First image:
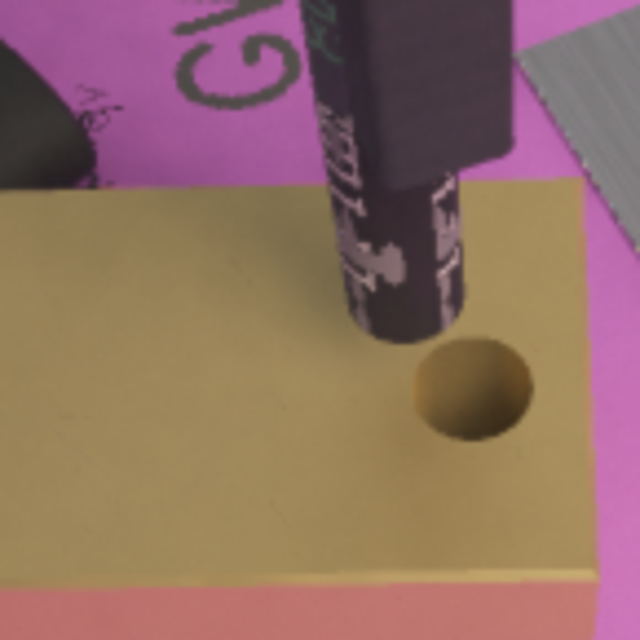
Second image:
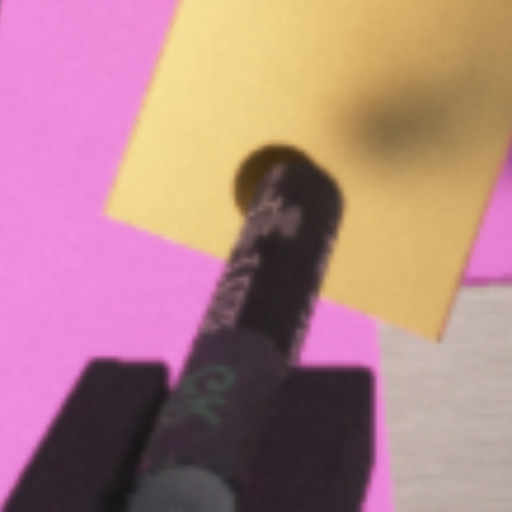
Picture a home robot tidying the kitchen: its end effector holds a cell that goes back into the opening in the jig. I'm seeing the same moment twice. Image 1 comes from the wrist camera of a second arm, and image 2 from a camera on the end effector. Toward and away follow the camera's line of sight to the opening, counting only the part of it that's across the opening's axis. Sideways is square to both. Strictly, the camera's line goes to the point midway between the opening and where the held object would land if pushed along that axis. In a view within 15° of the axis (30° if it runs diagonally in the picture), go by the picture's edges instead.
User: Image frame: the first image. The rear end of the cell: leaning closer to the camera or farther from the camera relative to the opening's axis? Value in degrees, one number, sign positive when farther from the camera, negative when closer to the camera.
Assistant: 1
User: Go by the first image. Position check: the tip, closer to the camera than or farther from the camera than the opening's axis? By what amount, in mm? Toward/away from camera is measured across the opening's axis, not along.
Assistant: Farther, 4 mm
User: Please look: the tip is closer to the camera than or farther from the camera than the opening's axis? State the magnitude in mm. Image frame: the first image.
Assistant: Farther, 4 mm
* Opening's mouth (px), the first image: [472, 388]
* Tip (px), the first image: [406, 298]
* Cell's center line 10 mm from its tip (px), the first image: [398, 225]
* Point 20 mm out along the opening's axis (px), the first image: [465, 257]
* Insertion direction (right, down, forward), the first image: [0.03, 0.41, 0.91]
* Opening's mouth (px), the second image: [278, 189]
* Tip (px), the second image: [300, 204]
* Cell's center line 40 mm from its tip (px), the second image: [197, 483]
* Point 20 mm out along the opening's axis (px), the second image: [231, 297]
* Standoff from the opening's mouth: 10 mm
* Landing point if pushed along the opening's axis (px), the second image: [319, 156]
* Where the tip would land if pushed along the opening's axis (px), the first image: [413, 359]
